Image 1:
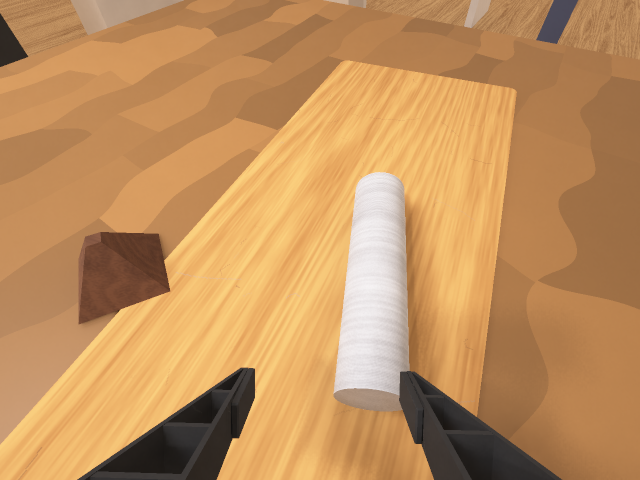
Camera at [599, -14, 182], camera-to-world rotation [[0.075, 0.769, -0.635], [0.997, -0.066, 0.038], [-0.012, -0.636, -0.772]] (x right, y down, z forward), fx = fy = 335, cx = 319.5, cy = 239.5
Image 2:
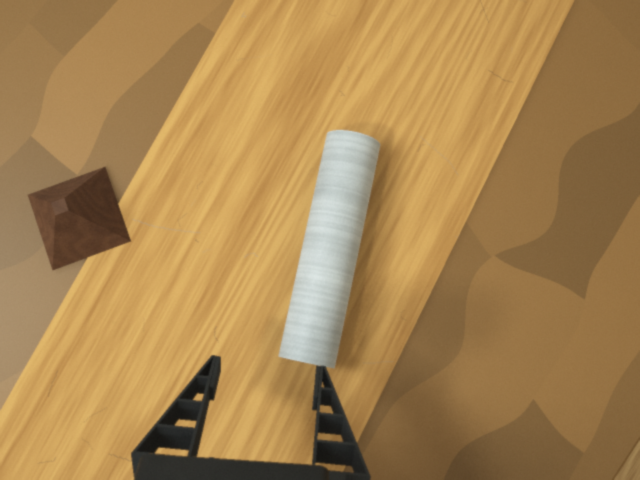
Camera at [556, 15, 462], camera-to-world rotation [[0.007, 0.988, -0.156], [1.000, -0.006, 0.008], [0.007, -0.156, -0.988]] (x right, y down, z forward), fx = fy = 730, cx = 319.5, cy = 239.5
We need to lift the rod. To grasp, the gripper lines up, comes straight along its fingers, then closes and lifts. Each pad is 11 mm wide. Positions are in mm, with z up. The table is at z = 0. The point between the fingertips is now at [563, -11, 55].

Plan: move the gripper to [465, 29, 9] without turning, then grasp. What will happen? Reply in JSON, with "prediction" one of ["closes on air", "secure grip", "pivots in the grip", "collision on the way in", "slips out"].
{"prediction": "secure grip"}

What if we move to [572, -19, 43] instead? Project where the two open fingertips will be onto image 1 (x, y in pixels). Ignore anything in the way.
[236, 419] and [377, 423]

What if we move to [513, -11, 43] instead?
[264, 283] and [371, 285]

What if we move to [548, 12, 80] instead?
[312, 309] and [468, 311]

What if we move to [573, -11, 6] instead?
[271, 440] and [386, 443]
